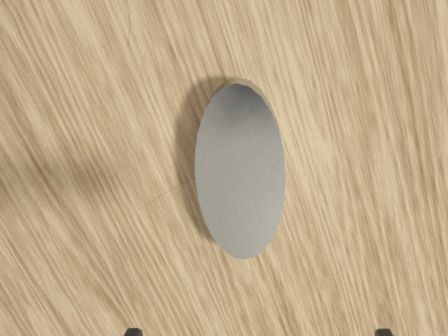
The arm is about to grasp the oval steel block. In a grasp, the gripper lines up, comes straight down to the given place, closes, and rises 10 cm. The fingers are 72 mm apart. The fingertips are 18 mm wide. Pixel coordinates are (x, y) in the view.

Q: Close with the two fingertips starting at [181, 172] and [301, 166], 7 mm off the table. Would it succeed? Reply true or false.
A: true
